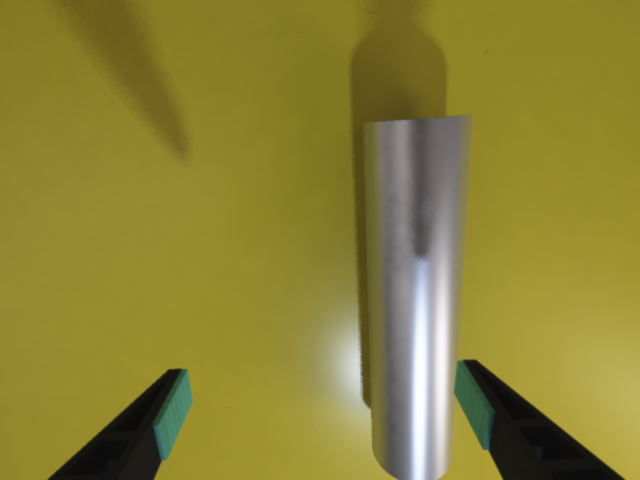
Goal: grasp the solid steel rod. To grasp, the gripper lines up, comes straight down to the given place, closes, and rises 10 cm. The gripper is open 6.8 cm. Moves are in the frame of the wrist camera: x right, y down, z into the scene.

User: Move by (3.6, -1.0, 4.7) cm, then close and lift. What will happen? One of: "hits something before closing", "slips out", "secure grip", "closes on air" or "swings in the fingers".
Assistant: secure grip

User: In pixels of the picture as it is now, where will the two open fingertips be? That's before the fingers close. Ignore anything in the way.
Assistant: (327, 310) and (502, 304)

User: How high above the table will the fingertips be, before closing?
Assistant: 1.7 cm
